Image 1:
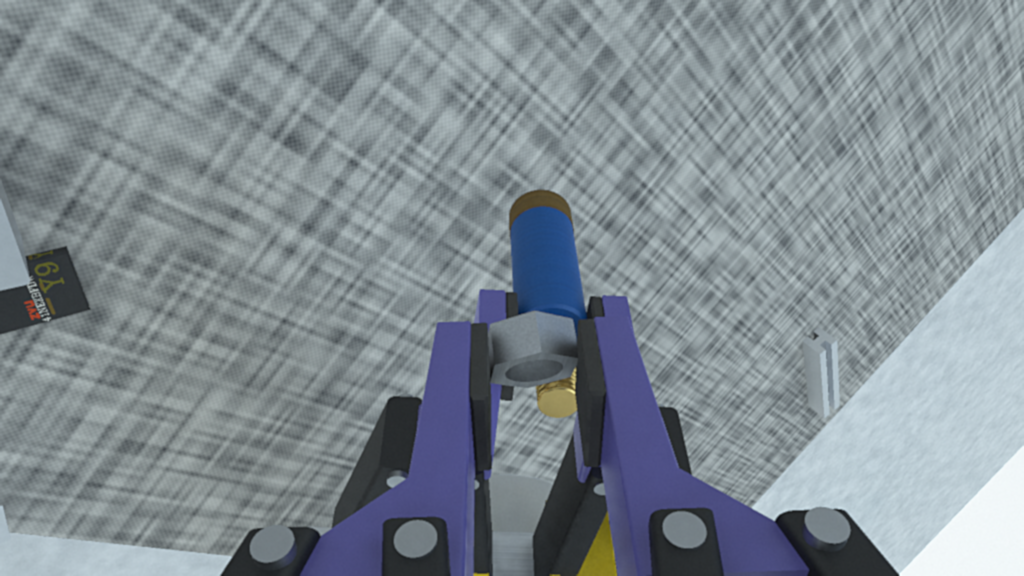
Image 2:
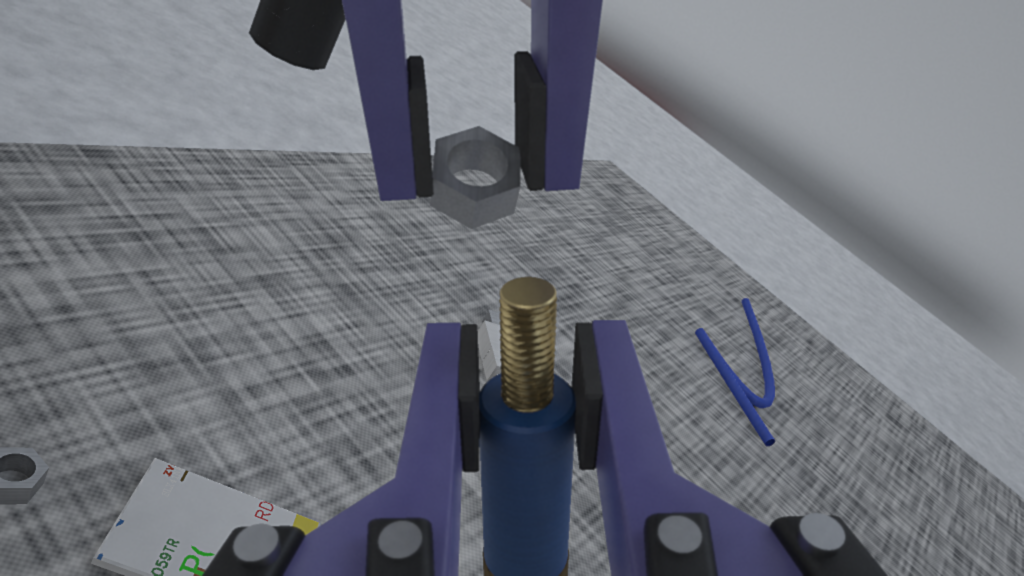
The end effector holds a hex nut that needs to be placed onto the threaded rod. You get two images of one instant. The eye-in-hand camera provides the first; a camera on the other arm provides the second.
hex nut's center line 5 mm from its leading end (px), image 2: x=476, y=170
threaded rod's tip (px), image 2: x=528, y=290
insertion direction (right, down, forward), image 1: [-0.02, -0.62, 0.78]
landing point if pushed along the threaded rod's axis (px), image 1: x=526, y=311
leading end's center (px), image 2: x=472, y=191
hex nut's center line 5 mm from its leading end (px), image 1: x=532, y=360
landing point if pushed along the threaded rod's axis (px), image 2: x=473, y=218
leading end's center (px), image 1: x=528, y=330
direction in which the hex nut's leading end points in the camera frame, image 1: [-0.13, -0.89, 0.44]
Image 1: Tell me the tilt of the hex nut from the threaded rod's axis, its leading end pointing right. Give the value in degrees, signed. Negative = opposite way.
-4
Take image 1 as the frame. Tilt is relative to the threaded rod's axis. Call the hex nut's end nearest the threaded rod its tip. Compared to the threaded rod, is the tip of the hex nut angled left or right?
Left.
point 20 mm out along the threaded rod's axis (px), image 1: x=568, y=496
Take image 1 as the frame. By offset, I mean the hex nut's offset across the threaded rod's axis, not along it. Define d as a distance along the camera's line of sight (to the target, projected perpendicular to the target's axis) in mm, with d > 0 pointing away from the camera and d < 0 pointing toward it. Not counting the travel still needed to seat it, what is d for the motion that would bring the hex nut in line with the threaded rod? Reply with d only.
22
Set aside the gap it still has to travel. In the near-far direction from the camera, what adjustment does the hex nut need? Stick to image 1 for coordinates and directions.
Move it farther from the camera.
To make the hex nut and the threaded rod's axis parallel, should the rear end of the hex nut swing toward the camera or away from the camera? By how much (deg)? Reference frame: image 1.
25° toward
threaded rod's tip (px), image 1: x=559, y=403
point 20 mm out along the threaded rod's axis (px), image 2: x=529, y=152
